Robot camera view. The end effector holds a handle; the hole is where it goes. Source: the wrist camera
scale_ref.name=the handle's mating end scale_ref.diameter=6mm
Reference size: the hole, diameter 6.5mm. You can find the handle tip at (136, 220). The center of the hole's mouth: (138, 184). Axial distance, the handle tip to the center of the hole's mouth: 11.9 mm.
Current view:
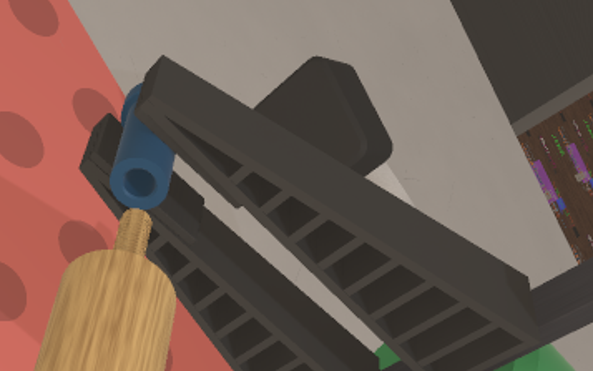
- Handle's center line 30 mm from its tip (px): (110, 330)
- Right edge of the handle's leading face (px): (151, 224)
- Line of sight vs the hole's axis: 35°
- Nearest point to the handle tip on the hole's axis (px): (129, 221)
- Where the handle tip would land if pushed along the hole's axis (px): (145, 183)
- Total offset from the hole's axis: 1 mm
